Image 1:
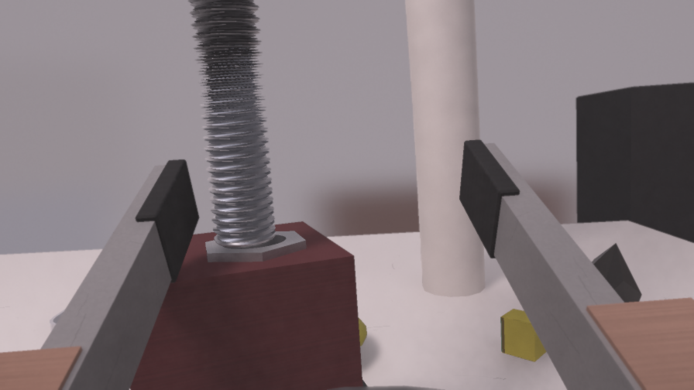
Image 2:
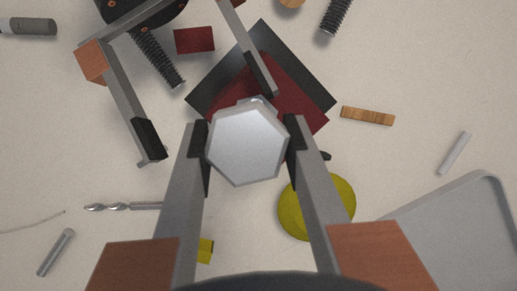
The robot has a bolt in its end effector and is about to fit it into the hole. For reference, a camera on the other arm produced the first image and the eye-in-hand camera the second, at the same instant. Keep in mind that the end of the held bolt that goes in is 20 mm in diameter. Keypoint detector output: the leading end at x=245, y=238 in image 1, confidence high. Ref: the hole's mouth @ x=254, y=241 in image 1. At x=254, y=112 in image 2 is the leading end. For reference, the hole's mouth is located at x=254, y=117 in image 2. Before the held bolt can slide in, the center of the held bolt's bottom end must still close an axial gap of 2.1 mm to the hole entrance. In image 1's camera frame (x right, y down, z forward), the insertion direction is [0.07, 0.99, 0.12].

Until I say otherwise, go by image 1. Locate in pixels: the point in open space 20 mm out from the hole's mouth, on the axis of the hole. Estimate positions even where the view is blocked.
x=248, y=181
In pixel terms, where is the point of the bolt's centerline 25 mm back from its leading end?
x=238, y=161
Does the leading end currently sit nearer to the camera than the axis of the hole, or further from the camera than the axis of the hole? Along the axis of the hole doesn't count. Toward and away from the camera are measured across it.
Nearer
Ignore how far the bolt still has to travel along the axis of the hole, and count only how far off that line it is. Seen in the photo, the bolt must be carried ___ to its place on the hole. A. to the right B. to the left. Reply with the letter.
A
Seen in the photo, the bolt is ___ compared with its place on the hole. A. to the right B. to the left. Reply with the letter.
B
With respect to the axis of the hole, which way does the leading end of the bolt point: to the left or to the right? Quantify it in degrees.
0°
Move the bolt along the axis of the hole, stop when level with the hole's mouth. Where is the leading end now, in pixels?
x=246, y=244
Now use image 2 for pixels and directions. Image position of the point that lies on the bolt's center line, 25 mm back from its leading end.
x=253, y=117
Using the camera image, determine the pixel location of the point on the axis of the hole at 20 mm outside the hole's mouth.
x=256, y=124
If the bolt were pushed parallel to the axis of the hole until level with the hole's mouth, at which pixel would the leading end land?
x=254, y=111
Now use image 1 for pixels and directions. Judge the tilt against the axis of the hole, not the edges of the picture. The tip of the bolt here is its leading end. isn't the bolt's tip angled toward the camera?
no
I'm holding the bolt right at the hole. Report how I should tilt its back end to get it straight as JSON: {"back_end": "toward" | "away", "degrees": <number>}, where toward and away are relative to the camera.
{"back_end": "away", "degrees": 7}
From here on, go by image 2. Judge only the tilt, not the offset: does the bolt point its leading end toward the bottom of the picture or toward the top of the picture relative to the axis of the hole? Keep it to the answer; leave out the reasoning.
Down
